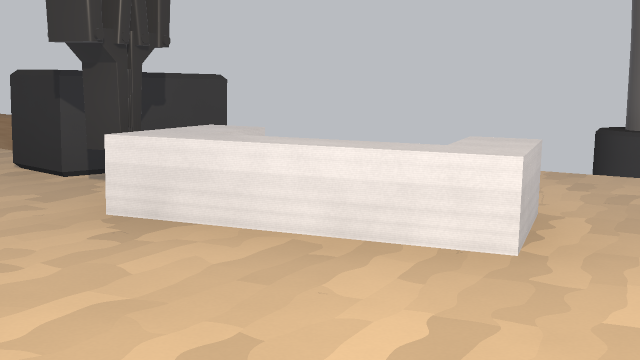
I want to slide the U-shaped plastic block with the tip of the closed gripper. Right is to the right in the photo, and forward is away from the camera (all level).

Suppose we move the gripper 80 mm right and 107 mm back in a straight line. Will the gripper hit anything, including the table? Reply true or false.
true
